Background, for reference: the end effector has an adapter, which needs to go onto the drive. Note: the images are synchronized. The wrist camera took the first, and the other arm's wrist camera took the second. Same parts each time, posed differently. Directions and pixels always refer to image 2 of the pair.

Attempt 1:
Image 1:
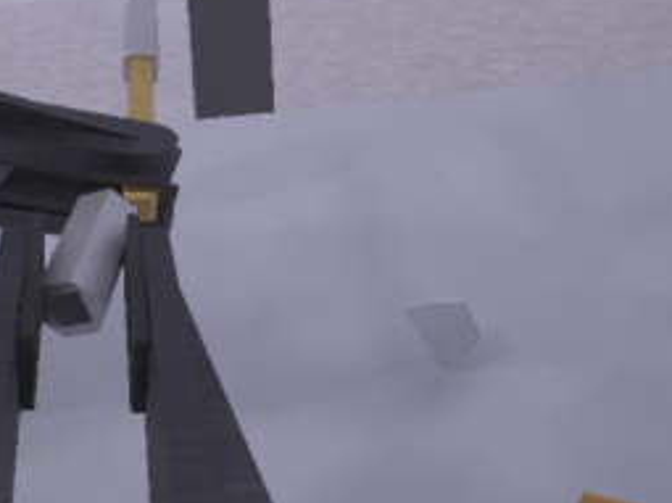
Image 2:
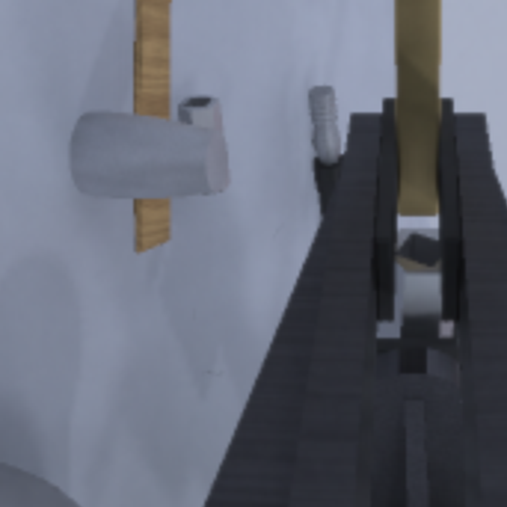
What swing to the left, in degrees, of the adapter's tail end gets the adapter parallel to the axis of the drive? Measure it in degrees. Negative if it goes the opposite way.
-4
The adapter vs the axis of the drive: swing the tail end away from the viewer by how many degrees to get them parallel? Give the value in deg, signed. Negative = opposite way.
11
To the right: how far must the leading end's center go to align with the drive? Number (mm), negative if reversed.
-0.7
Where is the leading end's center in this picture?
(422, 249)
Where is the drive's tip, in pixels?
(418, 204)

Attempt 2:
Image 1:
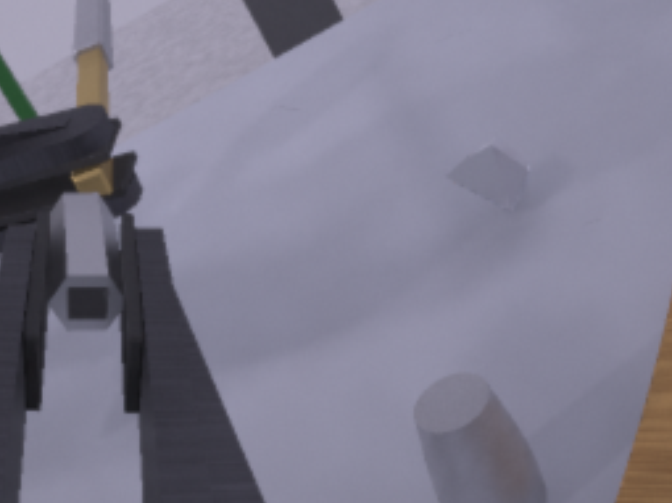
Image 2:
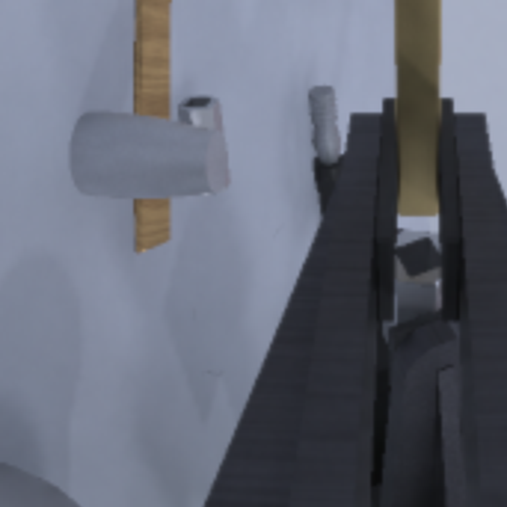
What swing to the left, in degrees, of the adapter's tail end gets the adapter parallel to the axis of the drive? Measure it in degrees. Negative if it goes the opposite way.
-1
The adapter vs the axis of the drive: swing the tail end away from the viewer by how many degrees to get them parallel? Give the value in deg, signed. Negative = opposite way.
-3
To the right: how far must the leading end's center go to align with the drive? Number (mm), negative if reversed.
-0.2
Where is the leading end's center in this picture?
(419, 256)
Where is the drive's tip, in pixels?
(418, 204)
